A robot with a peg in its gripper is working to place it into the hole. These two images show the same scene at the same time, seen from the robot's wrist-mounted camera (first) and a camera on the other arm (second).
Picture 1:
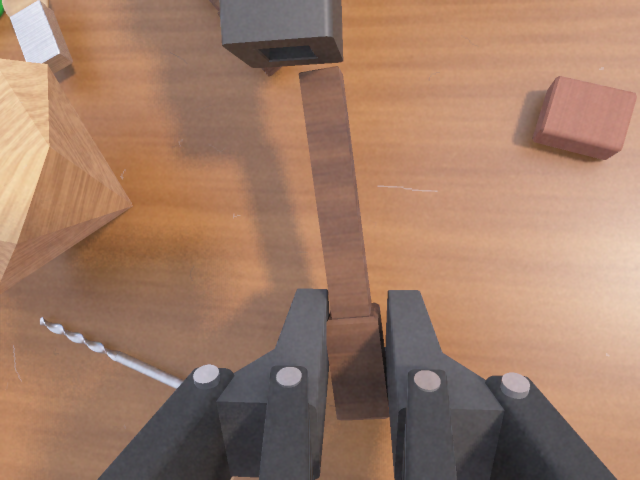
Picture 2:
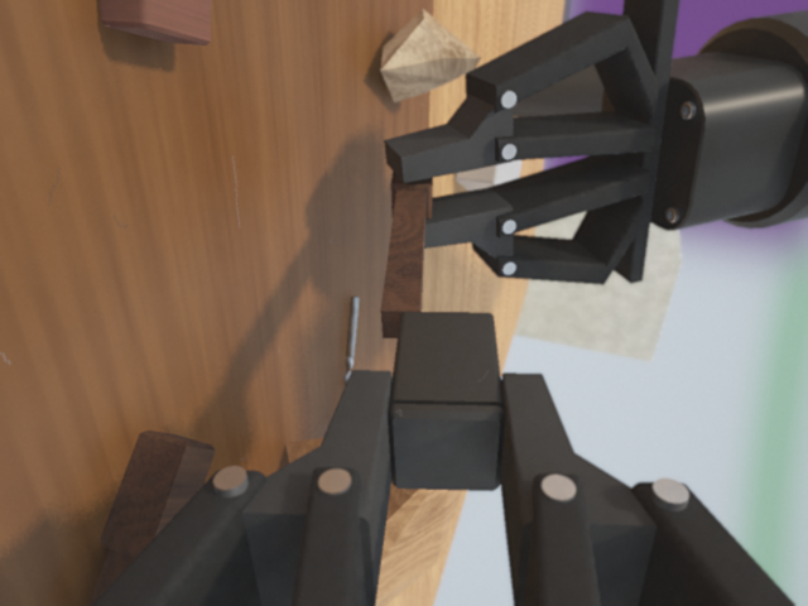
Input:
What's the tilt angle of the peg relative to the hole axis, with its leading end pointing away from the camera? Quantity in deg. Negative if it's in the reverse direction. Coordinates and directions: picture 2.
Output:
6
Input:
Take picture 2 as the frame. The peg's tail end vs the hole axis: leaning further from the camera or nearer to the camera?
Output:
nearer
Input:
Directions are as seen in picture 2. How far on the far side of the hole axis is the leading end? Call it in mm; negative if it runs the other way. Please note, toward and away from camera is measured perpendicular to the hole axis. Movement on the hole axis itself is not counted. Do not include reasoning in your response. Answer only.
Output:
-4.6
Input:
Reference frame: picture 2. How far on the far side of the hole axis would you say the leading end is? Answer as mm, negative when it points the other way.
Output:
-4.6
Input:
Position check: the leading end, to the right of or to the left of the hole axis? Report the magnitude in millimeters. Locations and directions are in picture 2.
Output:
left, 10.9 mm
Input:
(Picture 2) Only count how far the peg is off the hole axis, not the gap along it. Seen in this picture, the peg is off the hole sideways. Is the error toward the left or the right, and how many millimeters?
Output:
Toward the left, 10.9 mm
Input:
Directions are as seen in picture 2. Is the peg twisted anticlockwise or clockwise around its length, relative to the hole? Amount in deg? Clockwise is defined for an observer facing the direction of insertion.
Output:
anticlockwise, 1°
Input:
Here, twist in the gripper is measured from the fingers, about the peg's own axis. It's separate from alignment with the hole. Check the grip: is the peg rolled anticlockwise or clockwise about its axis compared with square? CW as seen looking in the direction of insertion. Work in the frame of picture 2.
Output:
anticlockwise
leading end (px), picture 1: (321, 72)
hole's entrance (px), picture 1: (287, 54)
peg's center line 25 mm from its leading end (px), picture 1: (335, 183)
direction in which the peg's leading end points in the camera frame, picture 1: [-0.13, -0.98, -0.12]
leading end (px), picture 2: (400, 325)
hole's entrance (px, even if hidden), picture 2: (446, 349)
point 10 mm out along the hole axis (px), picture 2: (446, 323)
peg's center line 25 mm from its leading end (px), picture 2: (406, 262)
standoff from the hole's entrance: 1.9 mm
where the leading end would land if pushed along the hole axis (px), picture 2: (400, 330)
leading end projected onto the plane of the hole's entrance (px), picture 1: (321, 64)
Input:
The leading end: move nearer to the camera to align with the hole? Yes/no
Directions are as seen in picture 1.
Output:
yes
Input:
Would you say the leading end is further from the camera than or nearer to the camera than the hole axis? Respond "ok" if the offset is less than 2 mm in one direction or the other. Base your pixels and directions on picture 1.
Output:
further
